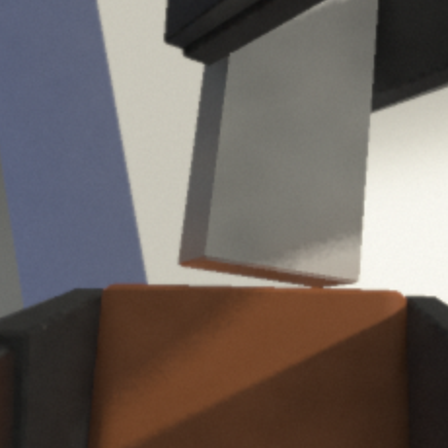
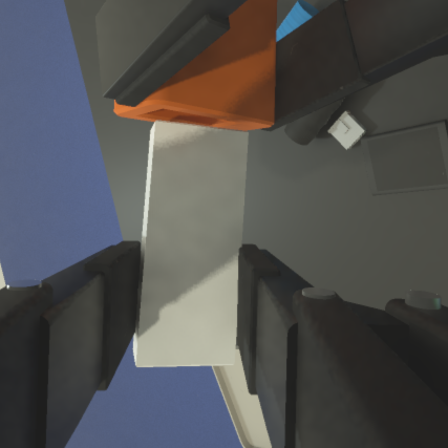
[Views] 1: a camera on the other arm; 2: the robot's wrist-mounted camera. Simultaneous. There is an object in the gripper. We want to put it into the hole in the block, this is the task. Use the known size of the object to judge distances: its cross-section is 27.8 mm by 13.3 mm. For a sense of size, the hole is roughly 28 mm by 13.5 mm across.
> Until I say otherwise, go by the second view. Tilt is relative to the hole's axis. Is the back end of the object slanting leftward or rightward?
It slants leftward.

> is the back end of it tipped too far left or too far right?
left

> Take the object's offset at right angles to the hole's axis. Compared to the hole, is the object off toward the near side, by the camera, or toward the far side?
Toward the near side, 1 mm.

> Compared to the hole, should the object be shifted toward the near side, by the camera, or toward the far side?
Toward the far side, 1 mm.

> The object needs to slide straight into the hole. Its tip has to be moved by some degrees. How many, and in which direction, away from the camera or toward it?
3 degrees, toward the camera.

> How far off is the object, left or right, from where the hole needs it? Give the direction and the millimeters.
3 mm right
